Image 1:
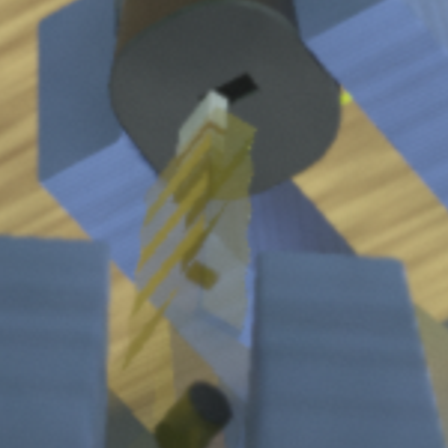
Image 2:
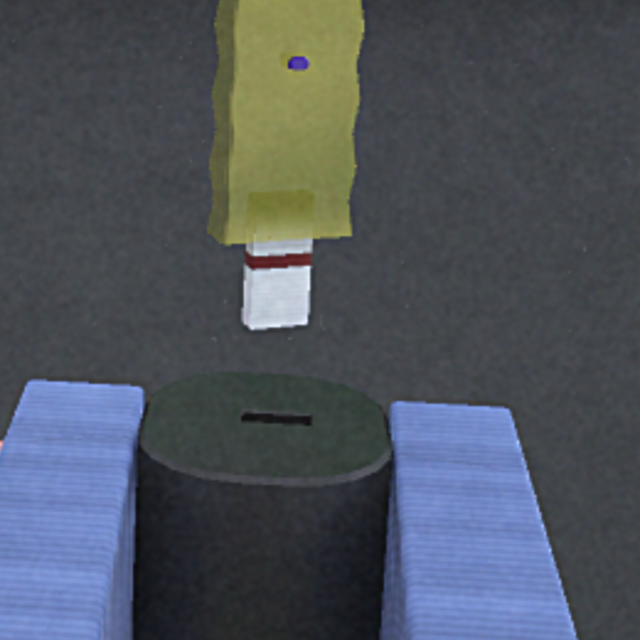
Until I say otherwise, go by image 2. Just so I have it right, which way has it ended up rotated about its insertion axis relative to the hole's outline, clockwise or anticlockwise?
Anticlockwise

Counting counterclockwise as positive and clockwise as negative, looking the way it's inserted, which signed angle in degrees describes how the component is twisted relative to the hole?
23°

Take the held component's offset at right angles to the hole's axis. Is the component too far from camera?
Yes
